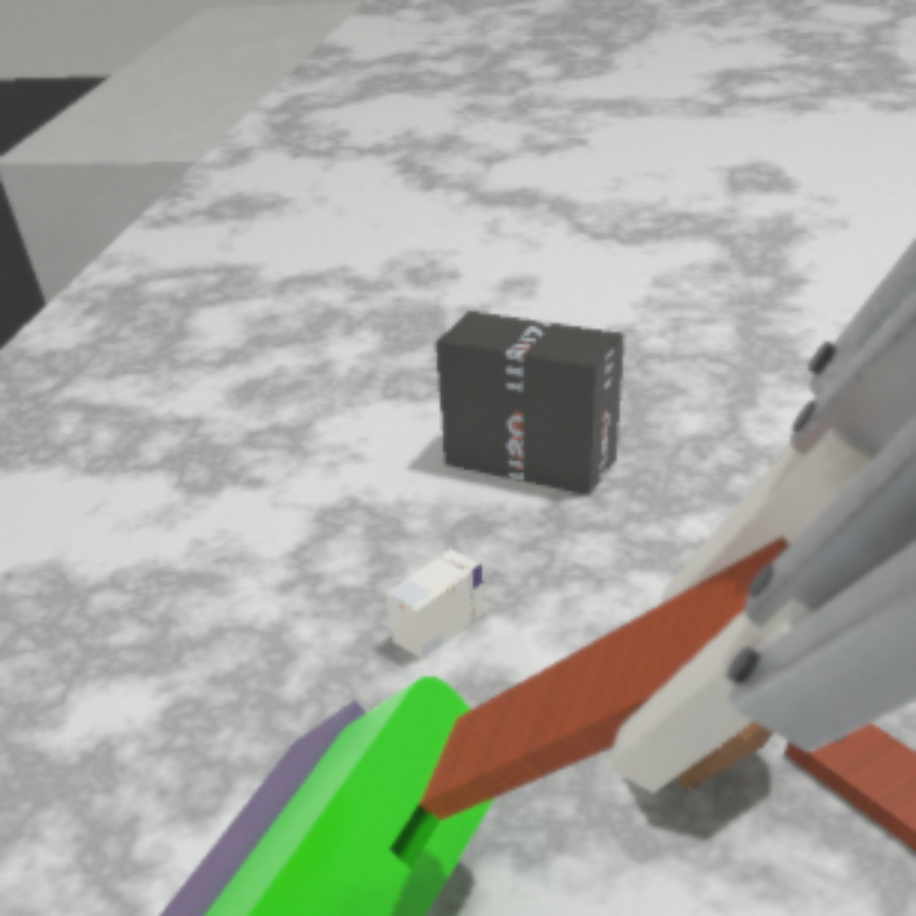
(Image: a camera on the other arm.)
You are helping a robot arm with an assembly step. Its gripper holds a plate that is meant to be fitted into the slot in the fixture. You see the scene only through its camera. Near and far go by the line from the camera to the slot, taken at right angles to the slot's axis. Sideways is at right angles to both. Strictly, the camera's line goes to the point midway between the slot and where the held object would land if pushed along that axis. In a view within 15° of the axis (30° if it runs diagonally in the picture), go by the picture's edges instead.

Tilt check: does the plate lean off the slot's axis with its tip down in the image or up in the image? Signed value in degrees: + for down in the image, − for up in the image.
-1

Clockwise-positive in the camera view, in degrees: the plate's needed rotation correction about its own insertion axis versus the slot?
9°

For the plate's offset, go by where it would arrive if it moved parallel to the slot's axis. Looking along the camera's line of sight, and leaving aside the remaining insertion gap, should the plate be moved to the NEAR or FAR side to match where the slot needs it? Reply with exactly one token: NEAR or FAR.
FAR
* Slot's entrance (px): [423, 822]
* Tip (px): [448, 768]
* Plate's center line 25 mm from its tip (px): [521, 732]
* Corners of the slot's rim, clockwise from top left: [436, 777], [455, 797], [410, 869], [389, 849]
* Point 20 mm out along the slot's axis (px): [473, 799]
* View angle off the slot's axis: 39°
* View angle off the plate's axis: 41°
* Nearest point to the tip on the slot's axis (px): [489, 791]
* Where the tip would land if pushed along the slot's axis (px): [384, 801]
